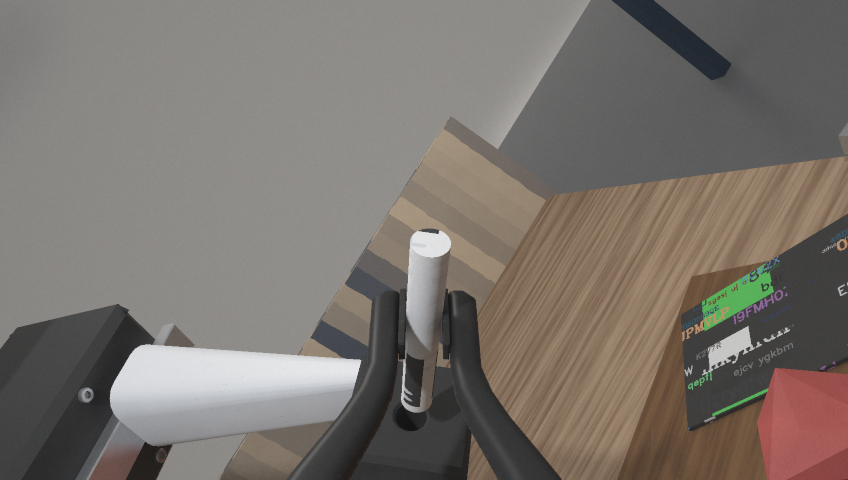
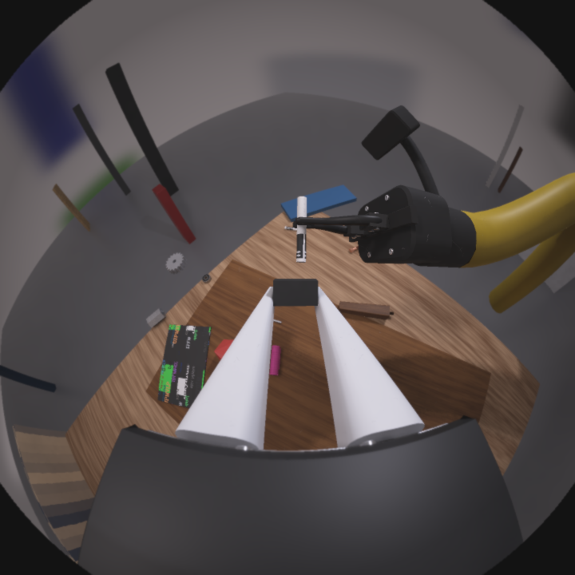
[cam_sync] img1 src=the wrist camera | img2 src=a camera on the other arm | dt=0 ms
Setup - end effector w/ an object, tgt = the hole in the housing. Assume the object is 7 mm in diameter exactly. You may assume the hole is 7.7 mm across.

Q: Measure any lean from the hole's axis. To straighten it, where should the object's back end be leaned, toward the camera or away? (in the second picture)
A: It should be leaned toward the camera.
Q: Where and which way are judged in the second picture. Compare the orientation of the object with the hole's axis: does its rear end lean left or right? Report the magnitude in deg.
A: Right, 1 deg
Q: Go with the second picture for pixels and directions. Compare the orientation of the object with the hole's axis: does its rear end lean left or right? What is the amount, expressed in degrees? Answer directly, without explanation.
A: Right, 1 deg
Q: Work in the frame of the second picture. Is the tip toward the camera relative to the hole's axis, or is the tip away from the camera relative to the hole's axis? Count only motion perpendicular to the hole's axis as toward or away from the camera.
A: Away
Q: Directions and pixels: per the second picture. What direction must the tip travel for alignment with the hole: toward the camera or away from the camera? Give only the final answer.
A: Toward
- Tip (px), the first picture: (416, 398)
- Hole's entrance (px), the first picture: (411, 415)
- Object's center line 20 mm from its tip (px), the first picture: (421, 346)
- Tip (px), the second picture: (301, 262)
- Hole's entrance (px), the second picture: (297, 278)
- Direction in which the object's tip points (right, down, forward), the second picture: [-0.02, 1.00, 0.00]
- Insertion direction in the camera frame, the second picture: [0.00, 1.00, 0.04]
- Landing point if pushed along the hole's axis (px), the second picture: (301, 278)
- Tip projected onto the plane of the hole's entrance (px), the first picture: (415, 426)
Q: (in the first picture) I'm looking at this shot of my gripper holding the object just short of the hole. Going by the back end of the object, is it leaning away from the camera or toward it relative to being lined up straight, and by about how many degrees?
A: Toward the camera, 2°
